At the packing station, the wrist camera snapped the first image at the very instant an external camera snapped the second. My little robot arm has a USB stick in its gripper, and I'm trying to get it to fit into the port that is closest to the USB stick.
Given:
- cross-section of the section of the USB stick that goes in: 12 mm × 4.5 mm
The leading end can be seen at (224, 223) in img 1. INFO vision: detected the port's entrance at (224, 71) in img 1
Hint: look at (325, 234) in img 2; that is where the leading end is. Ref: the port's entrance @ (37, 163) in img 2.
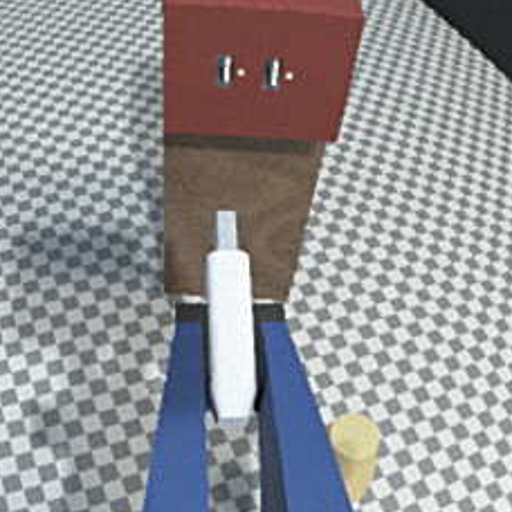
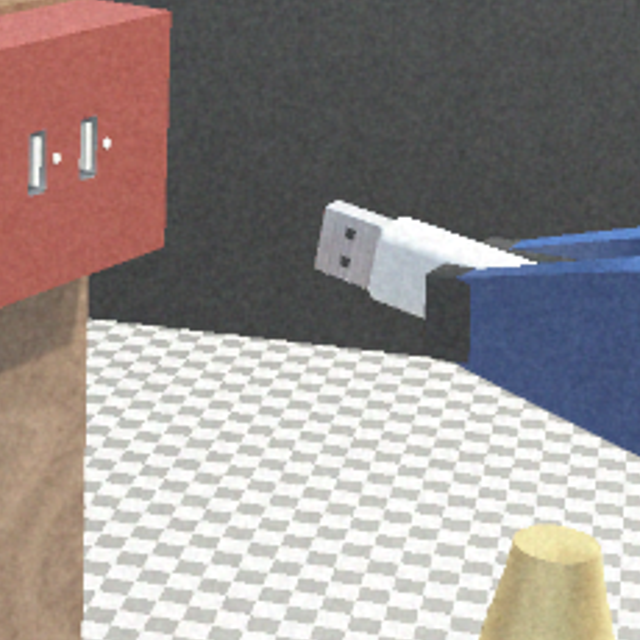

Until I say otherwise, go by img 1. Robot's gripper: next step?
Tilt the USB stick's back end 3° to the left and 8° toward the viewer, pivoting on its leading end. Shift the USB stick 1 mm toward the viewer. Then guide it straight in.
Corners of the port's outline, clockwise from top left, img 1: (217, 54), (233, 55), (231, 87), (215, 86)
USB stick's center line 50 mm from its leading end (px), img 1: (232, 415)
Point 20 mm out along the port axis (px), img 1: (224, 108)
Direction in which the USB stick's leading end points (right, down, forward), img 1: [0.00, -0.88, 0.47]
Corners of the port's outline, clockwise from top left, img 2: (28, 134), (46, 129), (46, 191), (28, 197)
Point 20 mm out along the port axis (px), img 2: (116, 181)
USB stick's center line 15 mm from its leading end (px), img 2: (401, 262)
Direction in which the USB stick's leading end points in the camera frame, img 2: [-0.78, -0.31, 0.54]
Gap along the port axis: 66 mm
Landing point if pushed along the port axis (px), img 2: (38, 166)
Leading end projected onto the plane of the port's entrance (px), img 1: (225, 73)
